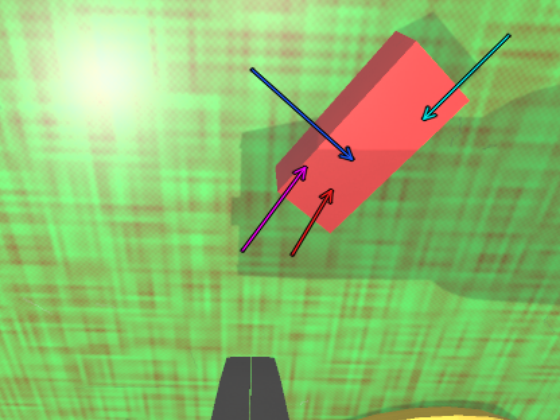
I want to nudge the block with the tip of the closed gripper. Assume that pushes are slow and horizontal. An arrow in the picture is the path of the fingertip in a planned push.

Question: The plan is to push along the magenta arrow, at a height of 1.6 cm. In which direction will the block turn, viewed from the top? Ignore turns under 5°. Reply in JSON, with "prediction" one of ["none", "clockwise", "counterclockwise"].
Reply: {"prediction": "clockwise"}
